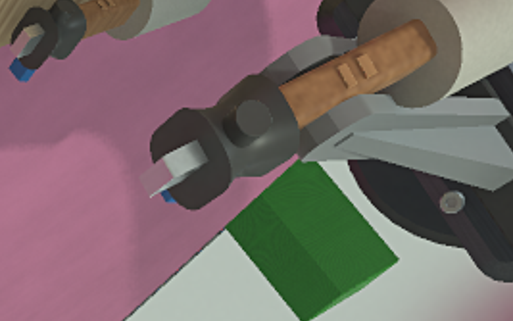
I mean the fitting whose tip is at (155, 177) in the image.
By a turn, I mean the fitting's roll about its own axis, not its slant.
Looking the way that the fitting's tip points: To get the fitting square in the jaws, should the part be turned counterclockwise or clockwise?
clockwise
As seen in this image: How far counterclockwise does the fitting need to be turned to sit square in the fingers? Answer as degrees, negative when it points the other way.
5.4
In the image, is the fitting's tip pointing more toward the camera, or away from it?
toward
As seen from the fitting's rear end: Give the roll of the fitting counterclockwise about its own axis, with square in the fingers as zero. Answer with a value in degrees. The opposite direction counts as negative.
5.4
